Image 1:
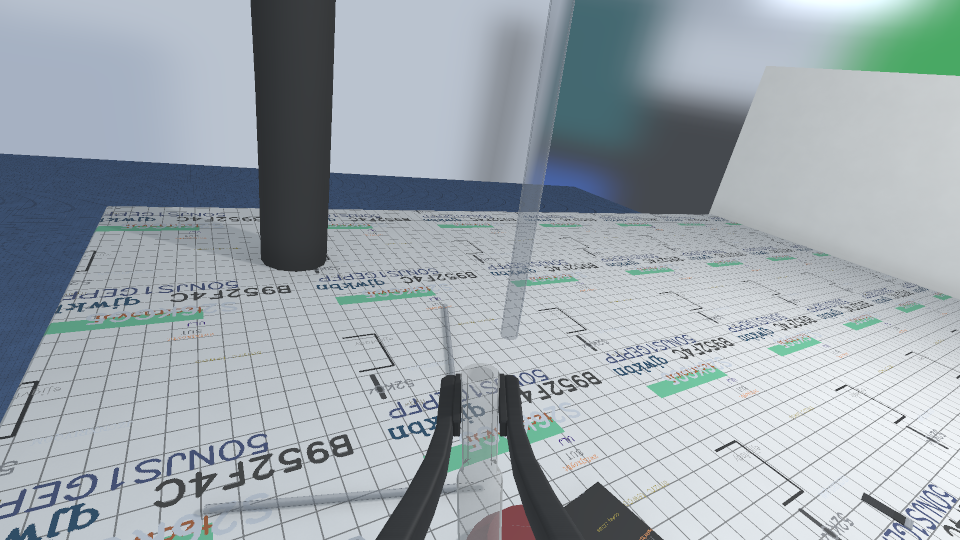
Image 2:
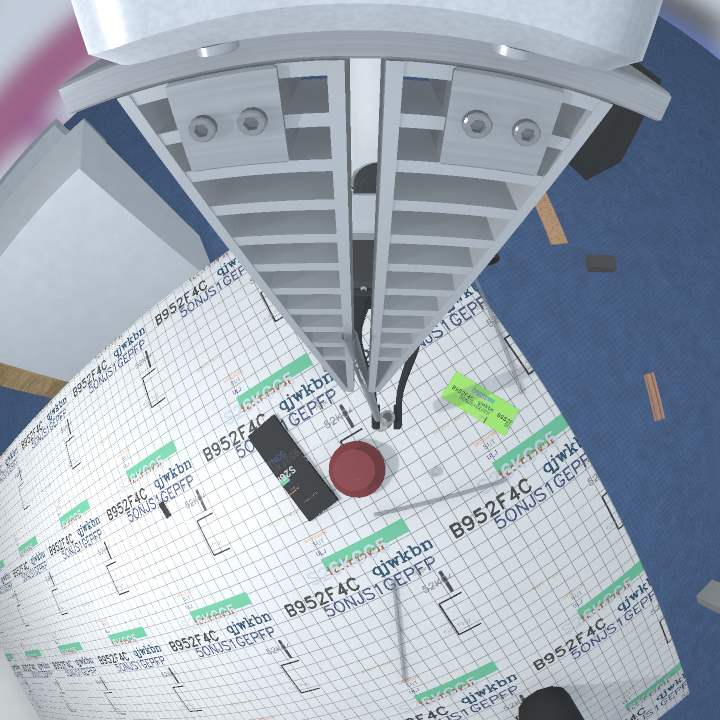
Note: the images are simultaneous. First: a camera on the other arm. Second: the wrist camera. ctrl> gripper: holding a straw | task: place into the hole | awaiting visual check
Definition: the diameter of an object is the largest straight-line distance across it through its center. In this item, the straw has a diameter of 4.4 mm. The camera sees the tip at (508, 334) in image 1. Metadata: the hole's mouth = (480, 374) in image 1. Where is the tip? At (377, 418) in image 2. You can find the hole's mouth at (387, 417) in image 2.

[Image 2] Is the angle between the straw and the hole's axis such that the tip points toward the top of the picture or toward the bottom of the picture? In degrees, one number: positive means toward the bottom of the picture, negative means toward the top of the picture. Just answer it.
+4.8

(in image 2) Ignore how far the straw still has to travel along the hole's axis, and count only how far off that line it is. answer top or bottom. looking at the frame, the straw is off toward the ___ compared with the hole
bottom

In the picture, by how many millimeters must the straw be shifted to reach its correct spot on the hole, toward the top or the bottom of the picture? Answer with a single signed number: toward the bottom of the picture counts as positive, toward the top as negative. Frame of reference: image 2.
-2 mm

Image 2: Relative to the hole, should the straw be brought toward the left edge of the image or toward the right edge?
It should be brought toward the right edge.

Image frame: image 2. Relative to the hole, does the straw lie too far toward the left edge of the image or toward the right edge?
It lies too far toward the left edge.

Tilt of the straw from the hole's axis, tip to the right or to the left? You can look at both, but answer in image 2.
right

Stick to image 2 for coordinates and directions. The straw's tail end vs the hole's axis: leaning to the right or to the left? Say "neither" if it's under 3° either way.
left
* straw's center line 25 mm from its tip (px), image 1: (523, 244)
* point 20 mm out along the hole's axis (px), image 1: (480, 304)
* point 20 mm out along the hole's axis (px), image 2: (389, 414)
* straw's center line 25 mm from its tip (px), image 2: (375, 411)
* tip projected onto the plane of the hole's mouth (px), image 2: (376, 419)
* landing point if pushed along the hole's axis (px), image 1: (507, 370)
